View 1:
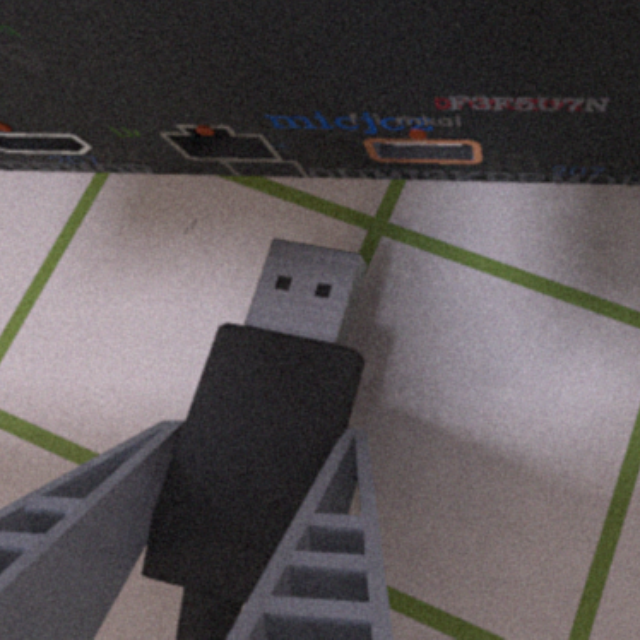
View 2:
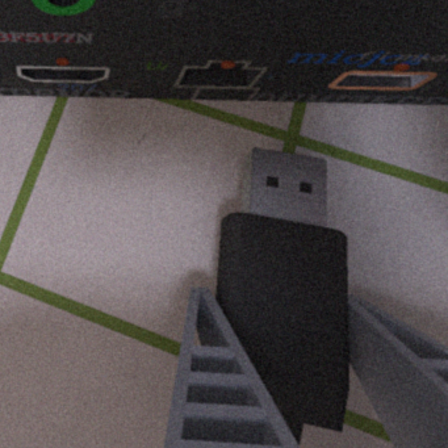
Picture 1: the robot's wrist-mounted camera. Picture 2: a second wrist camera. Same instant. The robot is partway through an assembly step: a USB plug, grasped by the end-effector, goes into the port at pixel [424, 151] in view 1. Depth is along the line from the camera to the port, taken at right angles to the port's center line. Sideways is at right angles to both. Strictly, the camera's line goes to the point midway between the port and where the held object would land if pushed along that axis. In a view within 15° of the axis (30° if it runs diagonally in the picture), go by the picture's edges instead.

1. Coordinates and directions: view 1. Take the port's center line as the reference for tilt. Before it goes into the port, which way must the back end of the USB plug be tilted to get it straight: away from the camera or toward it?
The back end must be tilted 1.8° away from the camera.
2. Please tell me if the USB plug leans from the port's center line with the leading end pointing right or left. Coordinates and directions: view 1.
right
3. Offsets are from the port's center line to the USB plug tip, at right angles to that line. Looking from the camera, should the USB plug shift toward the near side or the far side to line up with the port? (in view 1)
Near side
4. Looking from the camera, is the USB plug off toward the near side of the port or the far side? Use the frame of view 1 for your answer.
Far side
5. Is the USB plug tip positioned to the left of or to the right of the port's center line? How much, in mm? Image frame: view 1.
left, 11.7 mm
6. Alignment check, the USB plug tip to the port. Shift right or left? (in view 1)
right
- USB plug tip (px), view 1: (320, 251)
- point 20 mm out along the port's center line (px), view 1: (411, 308)
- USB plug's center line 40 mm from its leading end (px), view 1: (217, 585)
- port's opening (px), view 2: (380, 80)
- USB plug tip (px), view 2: (284, 157)
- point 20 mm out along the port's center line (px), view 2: (401, 201)
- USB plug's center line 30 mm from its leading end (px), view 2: (278, 341)
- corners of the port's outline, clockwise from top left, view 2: (333, 86), (349, 73), (431, 74), (411, 87)
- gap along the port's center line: 11.5 mm
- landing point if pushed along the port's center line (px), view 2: (277, 95)
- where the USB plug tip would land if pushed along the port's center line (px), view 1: (331, 169)
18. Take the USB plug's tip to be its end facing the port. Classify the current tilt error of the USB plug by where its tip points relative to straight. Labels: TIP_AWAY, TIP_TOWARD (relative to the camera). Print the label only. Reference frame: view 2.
TIP_AWAY
